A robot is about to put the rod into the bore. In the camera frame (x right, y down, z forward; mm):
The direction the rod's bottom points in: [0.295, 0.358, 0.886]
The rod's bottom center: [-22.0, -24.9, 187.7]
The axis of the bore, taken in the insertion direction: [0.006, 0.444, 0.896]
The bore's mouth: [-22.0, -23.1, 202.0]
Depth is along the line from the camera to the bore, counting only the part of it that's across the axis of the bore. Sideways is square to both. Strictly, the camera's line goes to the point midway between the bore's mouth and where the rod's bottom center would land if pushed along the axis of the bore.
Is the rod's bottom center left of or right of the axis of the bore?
left

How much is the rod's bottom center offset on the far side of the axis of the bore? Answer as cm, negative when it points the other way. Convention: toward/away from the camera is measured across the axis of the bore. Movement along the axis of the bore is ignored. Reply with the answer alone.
-0.5

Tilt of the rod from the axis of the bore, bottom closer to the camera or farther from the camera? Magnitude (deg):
farther, 0.7°

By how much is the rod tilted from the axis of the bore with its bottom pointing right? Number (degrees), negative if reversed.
+17.3
